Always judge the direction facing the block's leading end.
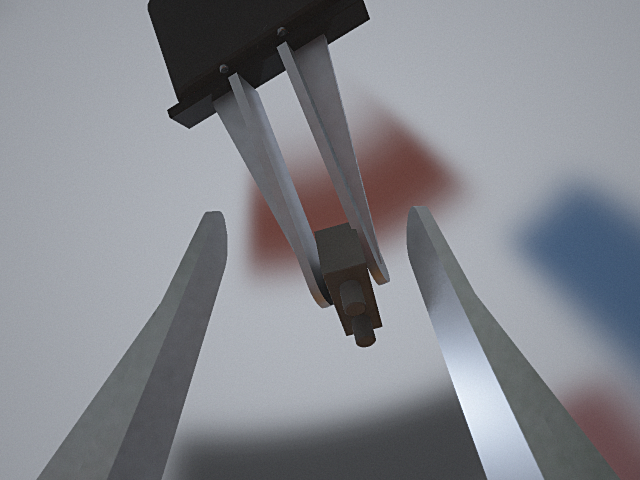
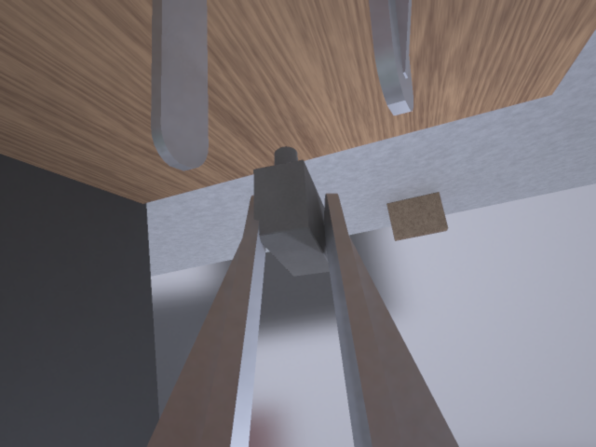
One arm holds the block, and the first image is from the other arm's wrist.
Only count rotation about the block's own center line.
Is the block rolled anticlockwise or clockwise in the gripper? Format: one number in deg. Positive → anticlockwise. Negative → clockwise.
-14
